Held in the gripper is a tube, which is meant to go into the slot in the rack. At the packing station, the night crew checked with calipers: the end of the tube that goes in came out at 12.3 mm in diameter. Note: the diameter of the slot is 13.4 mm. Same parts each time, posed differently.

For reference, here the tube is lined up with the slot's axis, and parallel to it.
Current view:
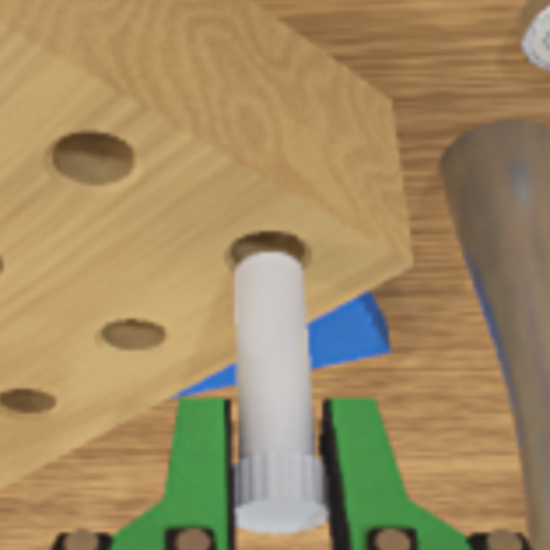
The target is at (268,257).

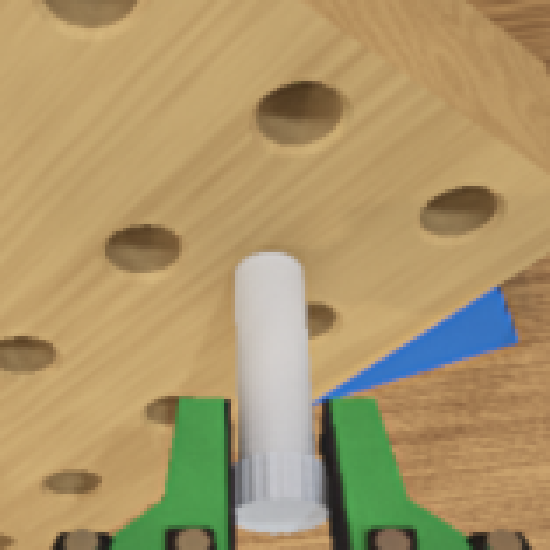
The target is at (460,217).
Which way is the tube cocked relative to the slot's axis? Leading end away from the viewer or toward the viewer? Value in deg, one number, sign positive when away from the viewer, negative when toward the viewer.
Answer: -3
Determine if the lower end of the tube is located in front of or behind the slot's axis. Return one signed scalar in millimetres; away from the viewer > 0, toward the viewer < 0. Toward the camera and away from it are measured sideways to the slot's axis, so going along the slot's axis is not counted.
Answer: 1.2
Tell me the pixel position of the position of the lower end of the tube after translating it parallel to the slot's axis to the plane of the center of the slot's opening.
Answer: (268,266)

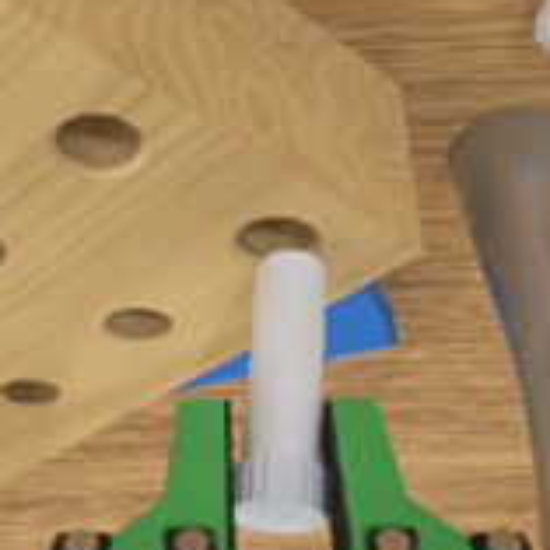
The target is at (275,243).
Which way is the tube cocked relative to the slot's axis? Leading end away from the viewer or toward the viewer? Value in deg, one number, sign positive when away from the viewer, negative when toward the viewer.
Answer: -1
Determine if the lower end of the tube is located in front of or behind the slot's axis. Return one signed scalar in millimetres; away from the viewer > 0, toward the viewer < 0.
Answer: 3.0
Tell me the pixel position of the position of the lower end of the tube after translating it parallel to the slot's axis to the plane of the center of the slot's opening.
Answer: (290,252)

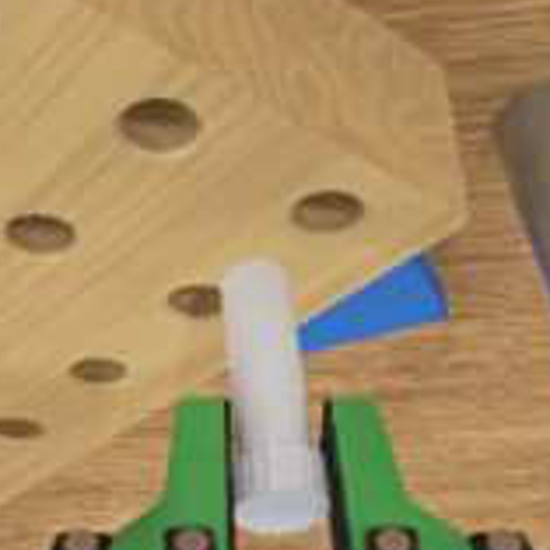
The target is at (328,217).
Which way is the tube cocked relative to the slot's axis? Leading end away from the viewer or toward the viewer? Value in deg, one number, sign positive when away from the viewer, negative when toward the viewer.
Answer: 5
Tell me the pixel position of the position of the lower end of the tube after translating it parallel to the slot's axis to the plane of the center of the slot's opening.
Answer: (252,220)

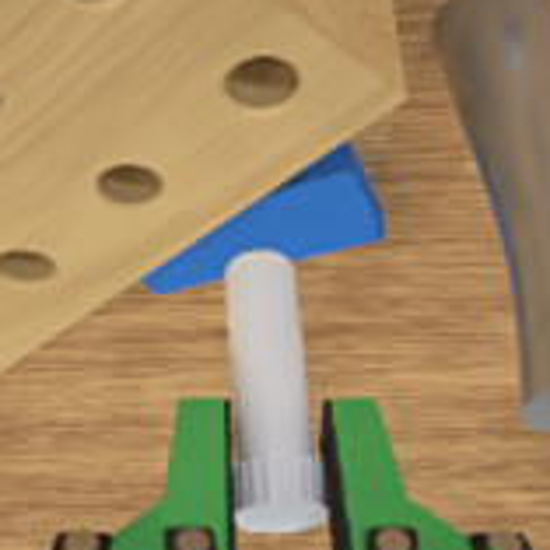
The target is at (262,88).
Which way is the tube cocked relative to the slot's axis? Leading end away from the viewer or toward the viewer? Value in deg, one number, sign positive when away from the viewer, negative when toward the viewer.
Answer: -2
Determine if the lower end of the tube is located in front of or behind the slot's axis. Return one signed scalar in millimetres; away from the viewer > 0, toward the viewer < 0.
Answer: 14.2
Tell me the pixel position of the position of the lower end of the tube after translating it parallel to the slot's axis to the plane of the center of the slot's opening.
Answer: (253,140)

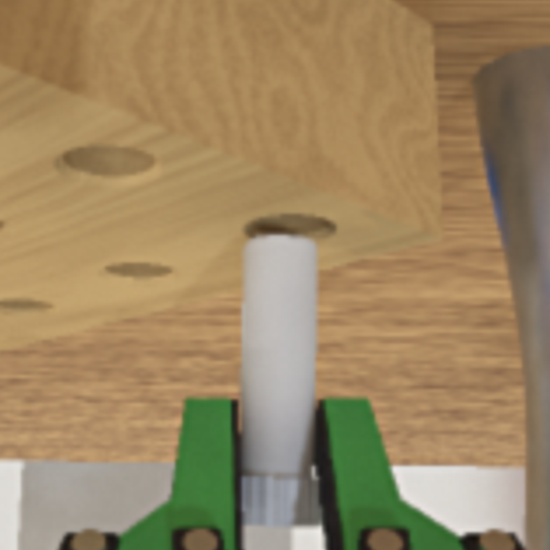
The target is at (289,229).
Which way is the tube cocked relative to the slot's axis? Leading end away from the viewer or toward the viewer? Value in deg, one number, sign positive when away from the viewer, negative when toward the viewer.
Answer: -6
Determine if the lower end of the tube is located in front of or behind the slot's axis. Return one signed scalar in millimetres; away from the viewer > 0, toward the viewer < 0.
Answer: -0.5
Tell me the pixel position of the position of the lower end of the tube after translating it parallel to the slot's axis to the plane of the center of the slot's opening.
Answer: (280,229)

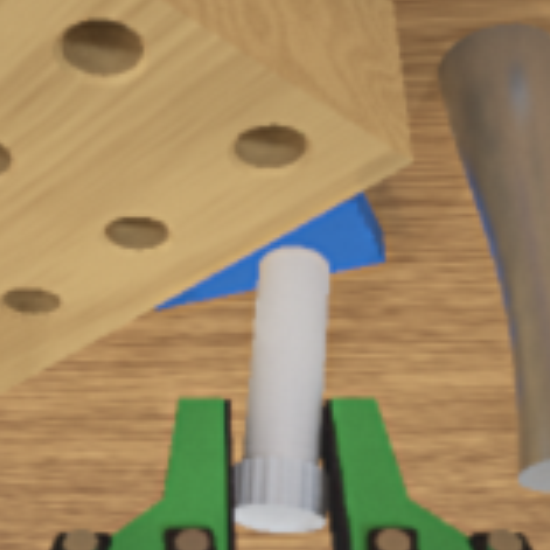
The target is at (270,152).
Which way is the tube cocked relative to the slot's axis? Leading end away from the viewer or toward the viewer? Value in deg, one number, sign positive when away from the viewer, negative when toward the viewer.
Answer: -1
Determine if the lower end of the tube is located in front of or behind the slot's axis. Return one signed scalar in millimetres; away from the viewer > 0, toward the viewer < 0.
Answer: 3.6
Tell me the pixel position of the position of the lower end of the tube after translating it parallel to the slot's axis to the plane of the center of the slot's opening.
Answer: (289,162)

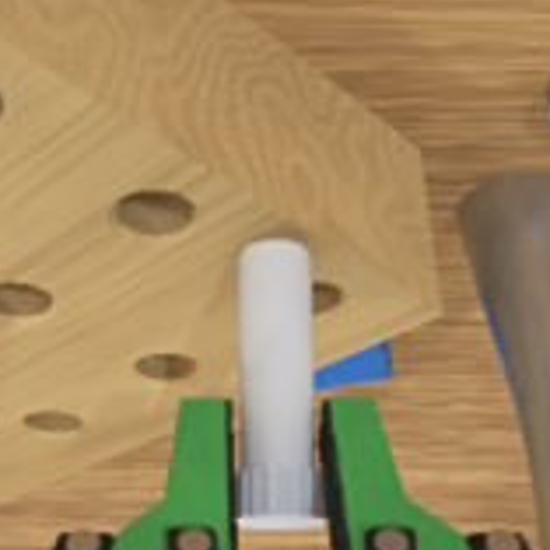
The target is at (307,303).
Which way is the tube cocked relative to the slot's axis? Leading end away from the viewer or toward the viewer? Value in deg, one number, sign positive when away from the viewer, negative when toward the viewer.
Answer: -11
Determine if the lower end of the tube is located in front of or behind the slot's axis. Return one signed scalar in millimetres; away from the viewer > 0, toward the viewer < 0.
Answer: -19.8
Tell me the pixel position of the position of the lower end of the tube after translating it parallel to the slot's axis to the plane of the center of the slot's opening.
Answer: (274,246)
